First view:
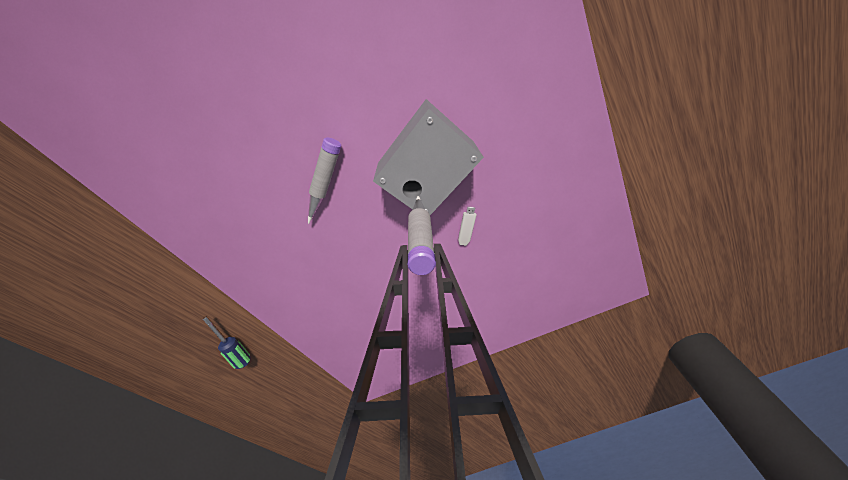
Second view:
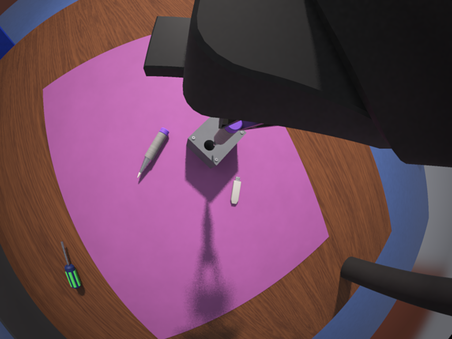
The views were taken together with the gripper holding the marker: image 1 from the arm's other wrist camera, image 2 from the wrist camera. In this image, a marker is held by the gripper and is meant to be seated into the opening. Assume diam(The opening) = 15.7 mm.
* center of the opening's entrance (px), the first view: (412, 189)
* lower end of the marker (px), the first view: (418, 197)
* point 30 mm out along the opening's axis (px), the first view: (412, 206)
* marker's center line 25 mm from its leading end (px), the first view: (418, 211)
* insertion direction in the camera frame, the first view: [-0.04, -0.54, 0.84]
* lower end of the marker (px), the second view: (214, 145)
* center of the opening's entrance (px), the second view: (209, 145)
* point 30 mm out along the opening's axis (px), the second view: (213, 139)
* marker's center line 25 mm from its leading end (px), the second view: (218, 140)
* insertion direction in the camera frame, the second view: [-0.24, 0.11, 0.96]
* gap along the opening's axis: 10.1 mm
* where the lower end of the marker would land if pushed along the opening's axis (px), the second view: (212, 146)
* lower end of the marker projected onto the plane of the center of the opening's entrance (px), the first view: (417, 191)

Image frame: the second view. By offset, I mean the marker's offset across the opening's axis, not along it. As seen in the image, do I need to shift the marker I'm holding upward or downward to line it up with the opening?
upward

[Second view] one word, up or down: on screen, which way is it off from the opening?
down

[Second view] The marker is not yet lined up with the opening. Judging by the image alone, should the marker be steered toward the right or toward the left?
Toward the left

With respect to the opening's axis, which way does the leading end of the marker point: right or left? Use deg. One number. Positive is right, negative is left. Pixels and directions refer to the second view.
0
